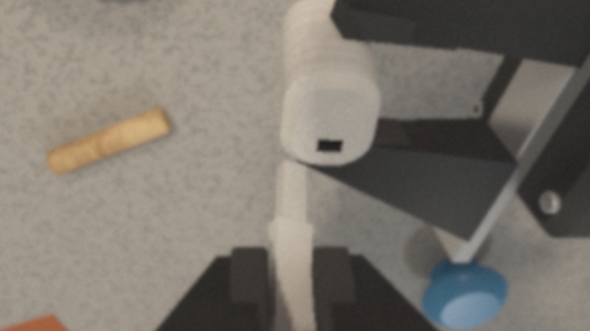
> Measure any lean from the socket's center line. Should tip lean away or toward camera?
away

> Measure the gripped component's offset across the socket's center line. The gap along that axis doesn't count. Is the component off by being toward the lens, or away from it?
Toward the lens, 1 mm.

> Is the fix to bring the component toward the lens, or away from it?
Away from the lens, 1 mm.

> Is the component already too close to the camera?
Yes

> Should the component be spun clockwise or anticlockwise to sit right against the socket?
anticlockwise

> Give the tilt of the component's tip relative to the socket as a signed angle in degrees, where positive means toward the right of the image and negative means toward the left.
+3°

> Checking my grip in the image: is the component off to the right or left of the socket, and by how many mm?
Left, 7 mm

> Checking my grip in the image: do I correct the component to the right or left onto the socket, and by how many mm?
Right, 7 mm

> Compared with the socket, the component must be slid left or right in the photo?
Right

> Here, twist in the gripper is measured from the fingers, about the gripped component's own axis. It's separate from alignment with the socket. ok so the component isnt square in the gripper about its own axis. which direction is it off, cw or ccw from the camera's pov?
cw

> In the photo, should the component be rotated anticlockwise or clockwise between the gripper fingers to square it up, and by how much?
It should be rotated 25° anticlockwise between the fingers.

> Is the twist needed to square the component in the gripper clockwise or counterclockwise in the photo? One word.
counterclockwise
